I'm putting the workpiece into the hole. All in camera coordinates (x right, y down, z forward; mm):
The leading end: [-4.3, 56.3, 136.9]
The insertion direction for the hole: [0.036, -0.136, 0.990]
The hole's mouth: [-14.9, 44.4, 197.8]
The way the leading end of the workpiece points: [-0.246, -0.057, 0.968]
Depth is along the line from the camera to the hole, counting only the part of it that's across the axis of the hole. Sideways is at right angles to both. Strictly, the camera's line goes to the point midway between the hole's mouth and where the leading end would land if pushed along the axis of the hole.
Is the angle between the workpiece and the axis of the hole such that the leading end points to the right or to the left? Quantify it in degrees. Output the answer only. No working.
left, 15 degrees
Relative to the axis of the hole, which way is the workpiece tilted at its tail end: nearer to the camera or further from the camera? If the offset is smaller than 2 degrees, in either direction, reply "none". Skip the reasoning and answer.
nearer
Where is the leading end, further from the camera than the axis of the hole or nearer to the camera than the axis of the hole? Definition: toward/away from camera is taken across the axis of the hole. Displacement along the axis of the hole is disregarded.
further
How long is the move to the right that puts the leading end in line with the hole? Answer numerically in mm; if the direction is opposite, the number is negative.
-13.3
